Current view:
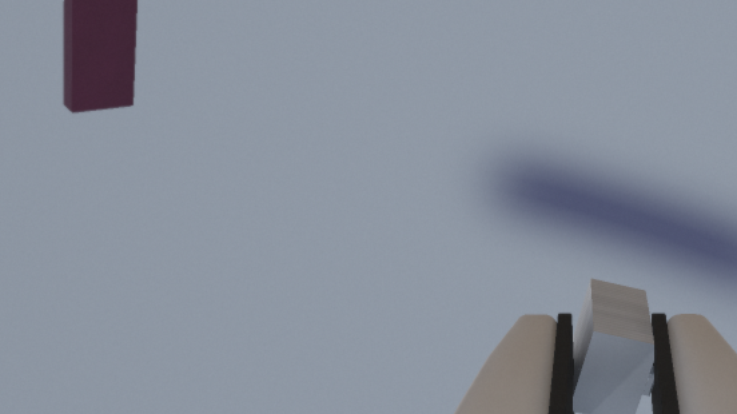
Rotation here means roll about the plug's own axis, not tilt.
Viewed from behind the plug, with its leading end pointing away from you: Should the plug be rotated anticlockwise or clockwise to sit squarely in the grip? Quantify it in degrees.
Anticlockwise, 16 degrees

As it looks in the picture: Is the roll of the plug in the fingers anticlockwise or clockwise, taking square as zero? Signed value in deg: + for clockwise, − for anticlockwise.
16
